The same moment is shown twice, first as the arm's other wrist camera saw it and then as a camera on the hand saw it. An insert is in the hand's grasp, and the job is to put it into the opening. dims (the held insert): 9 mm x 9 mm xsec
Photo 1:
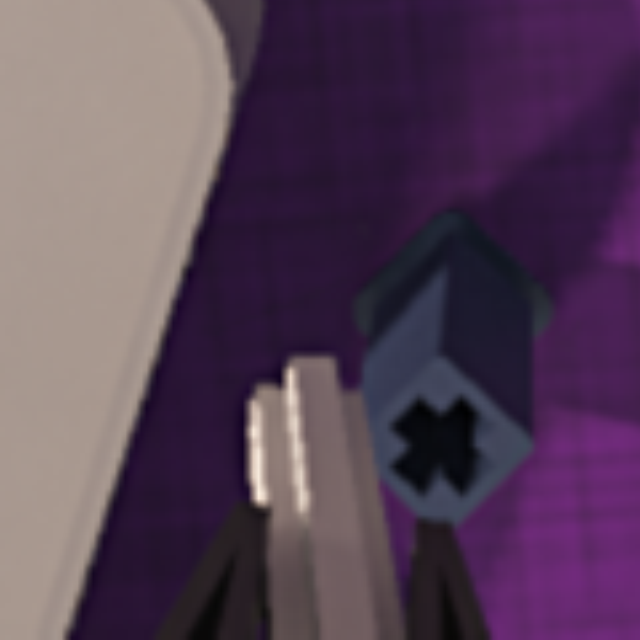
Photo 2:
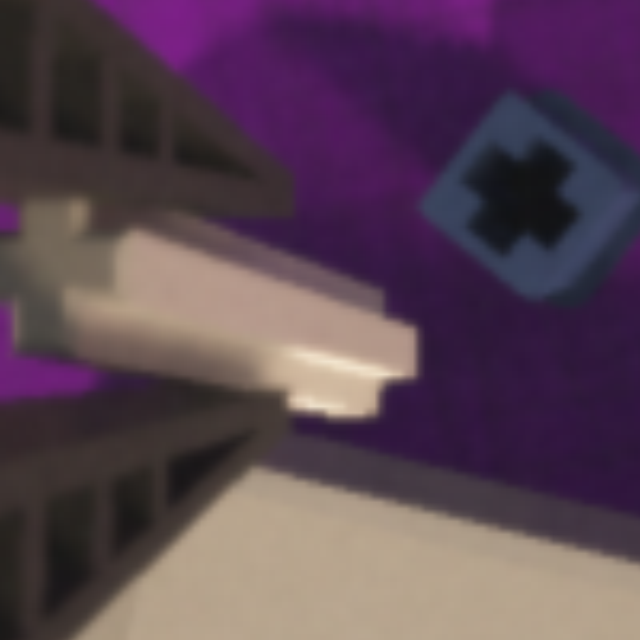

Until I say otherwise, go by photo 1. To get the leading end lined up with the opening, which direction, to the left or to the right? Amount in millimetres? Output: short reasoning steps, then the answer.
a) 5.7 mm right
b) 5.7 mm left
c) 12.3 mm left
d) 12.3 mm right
Leading end at (306, 408), opening at (441, 446)
Gap along the axis ≈ 15.0 mm
Pushed straight in, it lands at (323, 326)
Its miss has a component of 134.1 px to the left
Scale that way ≈ 10.91 px/mm
Offset = 134.1 / 10.91 = 12.3 mm
=> d

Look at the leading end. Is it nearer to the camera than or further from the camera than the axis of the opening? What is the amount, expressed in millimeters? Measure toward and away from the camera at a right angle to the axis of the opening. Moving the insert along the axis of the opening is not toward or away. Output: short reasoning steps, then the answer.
Leading end at (306, 408), opening at (441, 446)
Gap along the axis ≈ 15.0 mm
Pushed straight in, it lands at (323, 326)
Its miss has a component of 101.7 px nearer to the camera
Scale that way ≈ 10.62 px/mm
Offset = 101.7 / 10.62 = 9.6 mm
=> Nearer, 9.6 mm

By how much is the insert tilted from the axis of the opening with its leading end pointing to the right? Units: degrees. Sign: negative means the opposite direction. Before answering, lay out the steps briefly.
Leading end at (306, 408)
30 mm back along its center line: (327, 584)
If it were straight, that would be at (263, 615)
The difference has a component of 58.4 px to the right
At about 13.98 px/mm, that's 58.4 / 13.98 = 4.2 mm
Its tail end leans asin(4.2 / 30) = 8° that way, so its leading end points to the left
=> -8

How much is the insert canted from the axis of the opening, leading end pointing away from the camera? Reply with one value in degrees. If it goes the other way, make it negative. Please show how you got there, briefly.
Leading end at (306, 408)
30 mm back along its center line: (327, 584)
If it were straight, that would be at (263, 615)
The difference has a component of 36.6 px nearer to the camera
At about 13.52 px/mm, that's 36.6 / 13.52 = 2.7 mm
Its tail end leans asin(2.7 / 30) = 5° that way, so its leading end points further from the camera
=> 5

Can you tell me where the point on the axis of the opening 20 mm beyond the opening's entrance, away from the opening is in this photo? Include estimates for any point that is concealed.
(432, 569)

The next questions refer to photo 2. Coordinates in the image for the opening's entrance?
(520, 196)

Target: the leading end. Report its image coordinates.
(359, 353)

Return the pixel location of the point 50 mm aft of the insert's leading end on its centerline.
(79, 274)

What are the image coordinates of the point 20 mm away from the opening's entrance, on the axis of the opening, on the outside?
(484, 192)

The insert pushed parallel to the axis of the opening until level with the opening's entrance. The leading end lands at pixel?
(397, 341)
